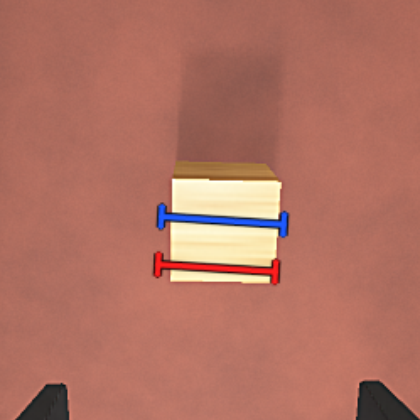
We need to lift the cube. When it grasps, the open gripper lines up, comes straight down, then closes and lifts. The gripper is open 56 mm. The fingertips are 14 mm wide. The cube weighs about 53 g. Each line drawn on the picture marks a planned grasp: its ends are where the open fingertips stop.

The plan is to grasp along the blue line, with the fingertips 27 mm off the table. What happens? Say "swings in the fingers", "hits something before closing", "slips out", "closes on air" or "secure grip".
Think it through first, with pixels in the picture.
Open fingertips: (161, 216) and (283, 224)
Way in: clear.
The fingers overlap it by 18 mm from their tips.
Width at the pads: 44 mm
Once gripped, the pads press on it head-on.
Weight: about 53 g
Center of mass: (221, 217), 0 mm horizontally from the middle of where it's gripped
The pads can hold that.
Answer: secure grip
